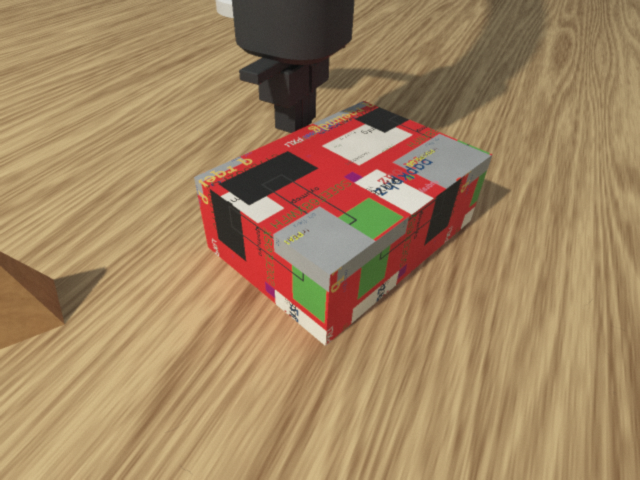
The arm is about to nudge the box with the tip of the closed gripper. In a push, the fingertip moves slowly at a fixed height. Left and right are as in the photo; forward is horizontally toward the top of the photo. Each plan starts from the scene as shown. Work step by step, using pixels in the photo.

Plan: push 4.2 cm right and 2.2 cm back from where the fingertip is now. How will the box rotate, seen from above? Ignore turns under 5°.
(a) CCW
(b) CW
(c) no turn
Center of mass: (348, 201)
Path: (295, 123) to (360, 142)
Looking along the push, its line passes 4.0 cm left of the center of mass.
Pushing on the left turns it clockwise.
Answer: b

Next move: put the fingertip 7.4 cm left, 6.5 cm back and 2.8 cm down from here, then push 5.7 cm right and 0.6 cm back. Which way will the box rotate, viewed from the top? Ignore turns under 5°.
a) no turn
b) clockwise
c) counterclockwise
Center of mass: (348, 201)
Path: (167, 215) to (262, 224)
Looking along the push, its line passes 1.3 cm right of the center of mass.
Pushing on the right turns it counterclockwise.
Answer: c
